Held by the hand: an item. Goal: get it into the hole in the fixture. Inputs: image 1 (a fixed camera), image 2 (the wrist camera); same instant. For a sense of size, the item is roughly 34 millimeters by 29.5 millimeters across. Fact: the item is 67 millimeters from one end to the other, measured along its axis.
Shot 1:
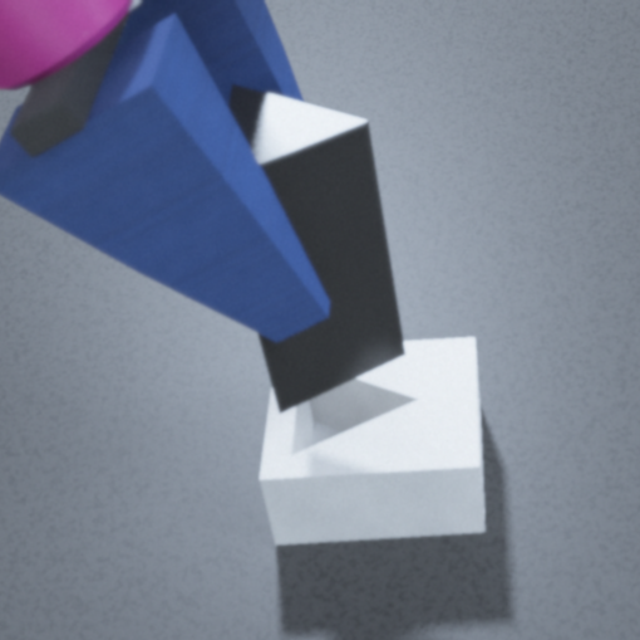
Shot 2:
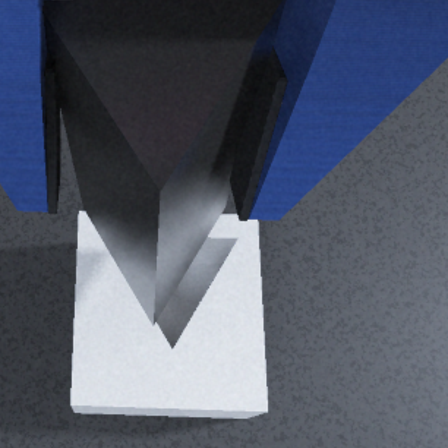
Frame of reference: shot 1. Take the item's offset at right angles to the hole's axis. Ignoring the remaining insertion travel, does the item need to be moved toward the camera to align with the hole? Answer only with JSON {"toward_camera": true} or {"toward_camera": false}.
{"toward_camera": false}

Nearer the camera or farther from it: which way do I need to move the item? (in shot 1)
Farther from it.

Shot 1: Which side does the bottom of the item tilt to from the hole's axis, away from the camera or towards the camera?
Away

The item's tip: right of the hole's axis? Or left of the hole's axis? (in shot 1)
Left

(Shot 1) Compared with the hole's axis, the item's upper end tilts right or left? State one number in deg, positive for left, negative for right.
+1.8

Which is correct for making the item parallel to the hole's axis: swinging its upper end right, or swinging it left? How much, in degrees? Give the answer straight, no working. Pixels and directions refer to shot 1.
Right, 1.8°
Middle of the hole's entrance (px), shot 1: (337, 404)
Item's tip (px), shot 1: (324, 360)
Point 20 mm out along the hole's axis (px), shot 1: (326, 343)
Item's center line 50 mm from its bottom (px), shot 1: (287, 193)
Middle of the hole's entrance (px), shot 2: (171, 273)
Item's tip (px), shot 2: (153, 245)
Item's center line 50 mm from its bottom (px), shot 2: (157, 127)
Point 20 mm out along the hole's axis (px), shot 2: (181, 246)
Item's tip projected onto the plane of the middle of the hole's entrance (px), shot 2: (147, 272)
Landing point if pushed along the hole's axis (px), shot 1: (336, 421)
